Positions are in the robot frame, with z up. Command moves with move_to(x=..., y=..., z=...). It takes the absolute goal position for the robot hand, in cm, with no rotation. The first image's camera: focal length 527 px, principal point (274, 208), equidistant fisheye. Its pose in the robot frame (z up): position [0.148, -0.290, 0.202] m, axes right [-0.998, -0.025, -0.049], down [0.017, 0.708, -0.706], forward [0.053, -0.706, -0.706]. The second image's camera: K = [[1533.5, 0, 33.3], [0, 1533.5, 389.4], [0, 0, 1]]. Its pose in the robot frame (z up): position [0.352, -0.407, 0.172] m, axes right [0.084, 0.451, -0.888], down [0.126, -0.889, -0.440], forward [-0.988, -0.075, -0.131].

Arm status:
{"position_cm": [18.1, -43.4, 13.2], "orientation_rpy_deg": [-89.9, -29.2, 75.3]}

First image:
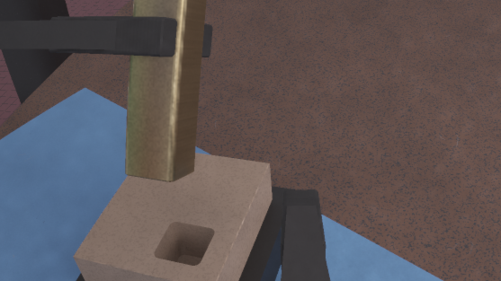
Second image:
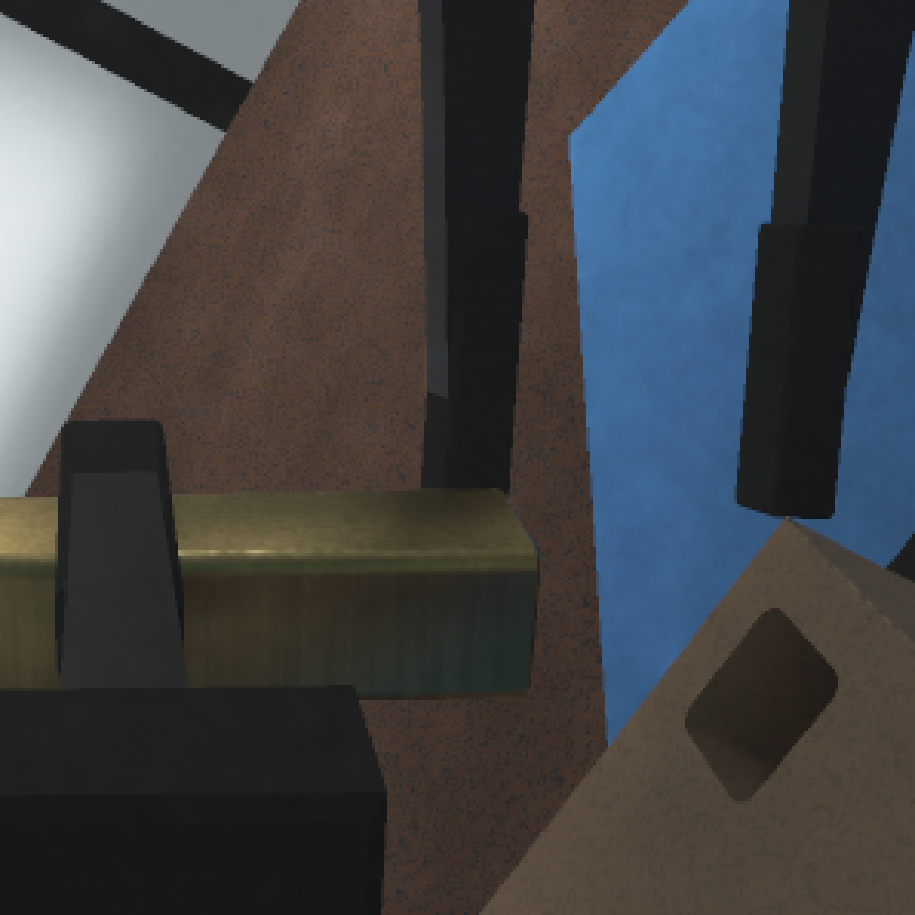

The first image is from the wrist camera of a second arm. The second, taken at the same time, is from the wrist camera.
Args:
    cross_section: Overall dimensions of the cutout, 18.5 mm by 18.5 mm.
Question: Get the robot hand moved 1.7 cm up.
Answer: move_to(x=18.1, y=-43.4, z=14.9)

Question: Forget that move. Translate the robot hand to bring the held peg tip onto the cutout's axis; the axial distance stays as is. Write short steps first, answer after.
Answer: Now at [18.1, -43.4, 13.2]
Move by [-0.2, 0.1, 0.0]
x: 18.1 - 0.2 = 17.9
y: -43.4 + 0.1 = -43.3
z: 13.2 + 0.0 = 13.2
Answer: move_to(x=17.9, y=-43.3, z=13.2)
